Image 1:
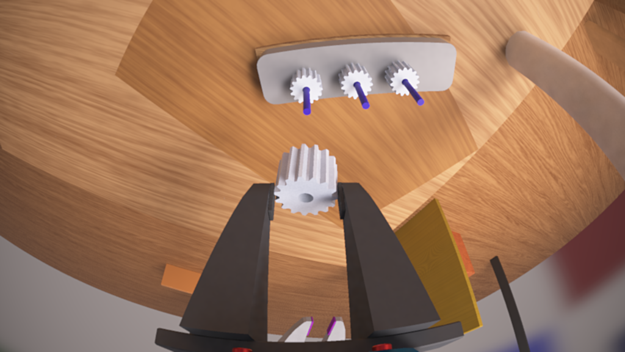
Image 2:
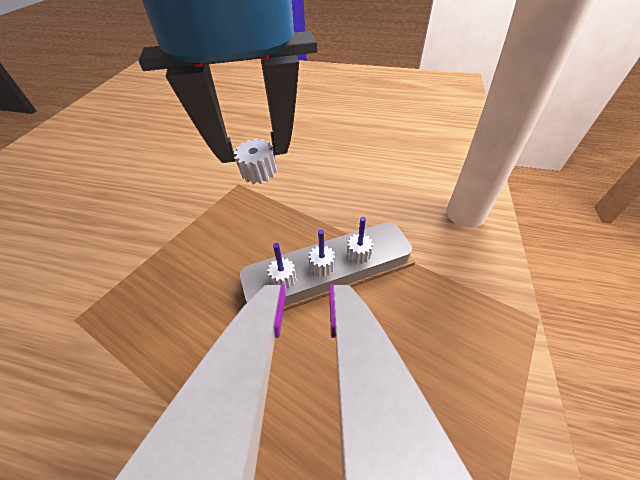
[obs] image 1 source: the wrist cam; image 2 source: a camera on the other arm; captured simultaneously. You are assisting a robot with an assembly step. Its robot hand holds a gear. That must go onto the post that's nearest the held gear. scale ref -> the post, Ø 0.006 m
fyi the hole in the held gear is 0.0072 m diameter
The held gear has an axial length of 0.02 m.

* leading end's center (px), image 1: [308, 165]
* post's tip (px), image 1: [307, 111]
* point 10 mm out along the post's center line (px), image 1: [307, 118]
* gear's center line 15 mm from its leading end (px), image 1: [306, 188]
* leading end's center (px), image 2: [259, 171]
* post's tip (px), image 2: [276, 245]
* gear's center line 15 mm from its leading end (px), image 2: [254, 156]
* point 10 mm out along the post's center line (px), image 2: [274, 238]
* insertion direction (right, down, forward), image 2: [0.02, 0.65, 0.76]
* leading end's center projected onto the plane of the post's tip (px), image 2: [273, 234]
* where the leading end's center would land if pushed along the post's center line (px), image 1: [306, 96]
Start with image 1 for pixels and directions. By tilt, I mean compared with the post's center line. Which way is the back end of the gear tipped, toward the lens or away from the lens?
Away from the lens
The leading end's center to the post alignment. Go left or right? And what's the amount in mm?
0.4 mm right
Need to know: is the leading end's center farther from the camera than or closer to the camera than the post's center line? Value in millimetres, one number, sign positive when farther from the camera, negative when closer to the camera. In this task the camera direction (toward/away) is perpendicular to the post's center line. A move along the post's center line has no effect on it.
-13.8
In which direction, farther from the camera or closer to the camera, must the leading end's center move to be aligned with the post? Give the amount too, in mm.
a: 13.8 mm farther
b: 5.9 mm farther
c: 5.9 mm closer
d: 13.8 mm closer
a
